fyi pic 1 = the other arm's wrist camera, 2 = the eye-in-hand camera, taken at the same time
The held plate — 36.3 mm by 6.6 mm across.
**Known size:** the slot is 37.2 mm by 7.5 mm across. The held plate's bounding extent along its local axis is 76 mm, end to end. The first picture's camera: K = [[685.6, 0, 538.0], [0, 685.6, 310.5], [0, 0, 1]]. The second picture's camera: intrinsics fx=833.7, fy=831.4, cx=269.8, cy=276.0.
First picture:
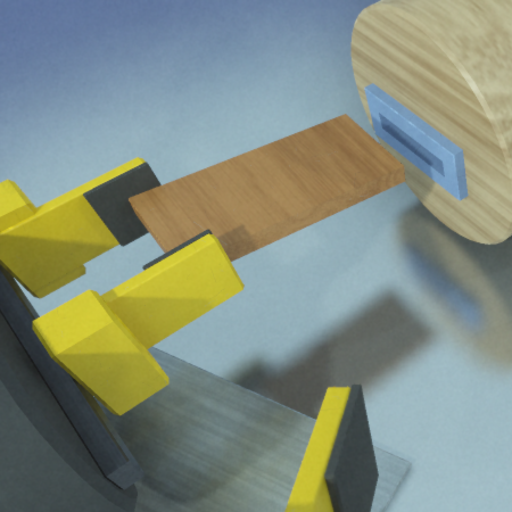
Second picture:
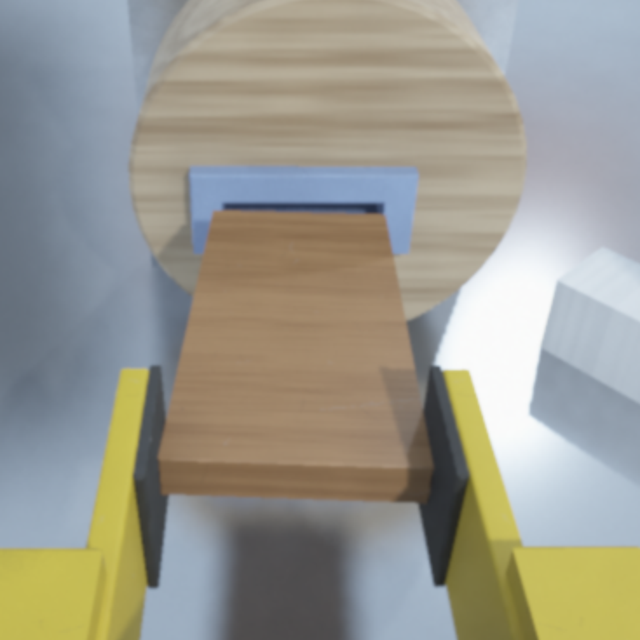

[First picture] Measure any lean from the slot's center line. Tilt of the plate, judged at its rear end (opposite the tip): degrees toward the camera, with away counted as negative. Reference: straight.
1.8°

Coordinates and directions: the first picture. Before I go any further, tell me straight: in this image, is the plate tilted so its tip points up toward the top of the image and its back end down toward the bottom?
No

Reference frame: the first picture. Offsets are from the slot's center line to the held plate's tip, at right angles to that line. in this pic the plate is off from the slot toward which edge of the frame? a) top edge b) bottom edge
a

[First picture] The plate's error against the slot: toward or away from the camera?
Toward

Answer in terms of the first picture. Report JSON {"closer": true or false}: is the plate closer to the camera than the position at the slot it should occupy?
{"closer": true}
